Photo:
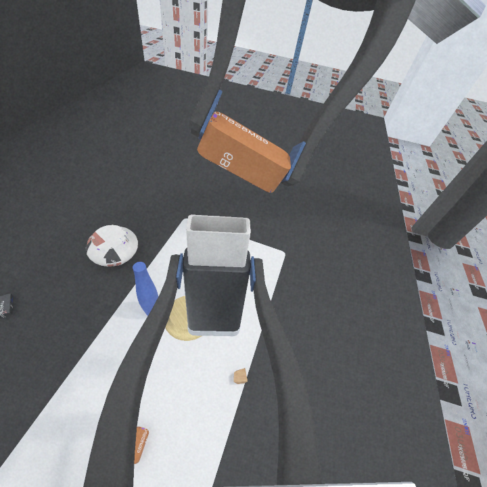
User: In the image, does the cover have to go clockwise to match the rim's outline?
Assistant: No.
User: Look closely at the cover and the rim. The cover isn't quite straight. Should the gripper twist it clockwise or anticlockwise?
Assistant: anticlockwise
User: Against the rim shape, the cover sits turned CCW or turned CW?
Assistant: CW
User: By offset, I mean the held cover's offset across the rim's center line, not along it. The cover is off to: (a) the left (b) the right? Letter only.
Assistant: b
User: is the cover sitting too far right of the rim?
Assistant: yes
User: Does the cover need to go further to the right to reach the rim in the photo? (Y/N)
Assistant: N
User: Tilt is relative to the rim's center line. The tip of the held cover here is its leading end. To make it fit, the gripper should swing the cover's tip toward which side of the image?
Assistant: Right
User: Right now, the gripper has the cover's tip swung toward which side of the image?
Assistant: Left
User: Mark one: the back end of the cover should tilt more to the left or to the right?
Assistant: left
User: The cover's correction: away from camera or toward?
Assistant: Toward the camera.
